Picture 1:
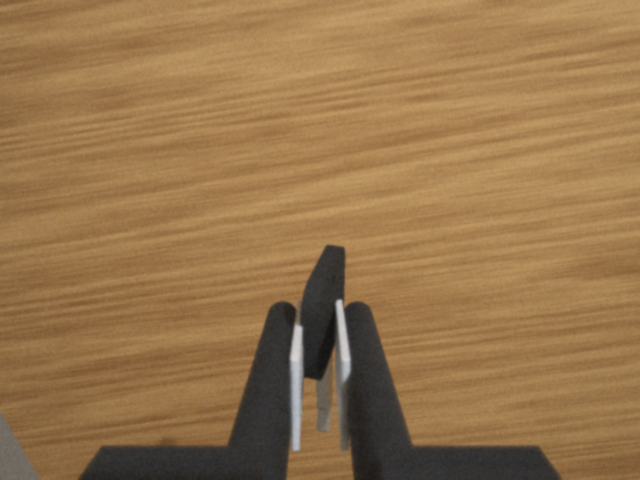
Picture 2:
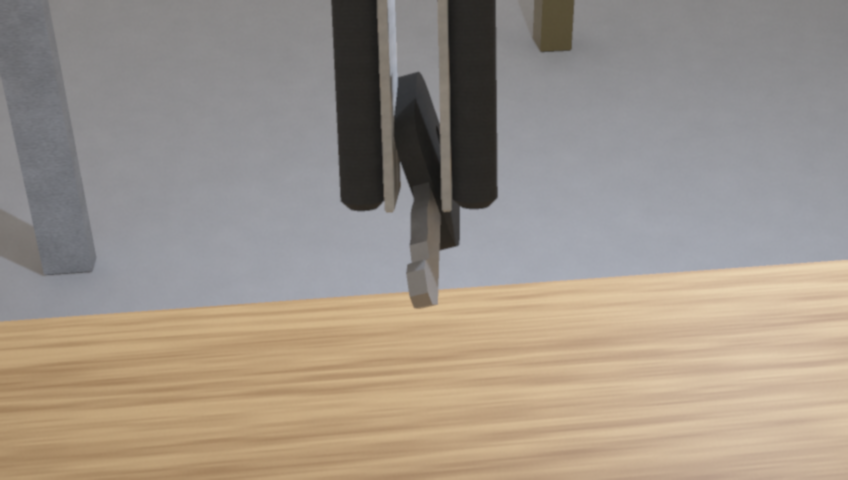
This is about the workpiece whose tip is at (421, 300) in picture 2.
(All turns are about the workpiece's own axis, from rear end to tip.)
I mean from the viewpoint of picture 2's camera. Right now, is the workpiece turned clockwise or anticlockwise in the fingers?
anticlockwise

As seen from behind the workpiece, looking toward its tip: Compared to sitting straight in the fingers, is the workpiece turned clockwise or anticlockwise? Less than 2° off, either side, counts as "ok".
clockwise

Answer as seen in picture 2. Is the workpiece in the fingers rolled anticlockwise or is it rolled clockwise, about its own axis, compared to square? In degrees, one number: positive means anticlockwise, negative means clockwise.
15

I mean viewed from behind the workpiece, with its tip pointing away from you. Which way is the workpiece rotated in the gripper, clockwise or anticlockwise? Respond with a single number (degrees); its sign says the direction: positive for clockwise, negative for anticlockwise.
15
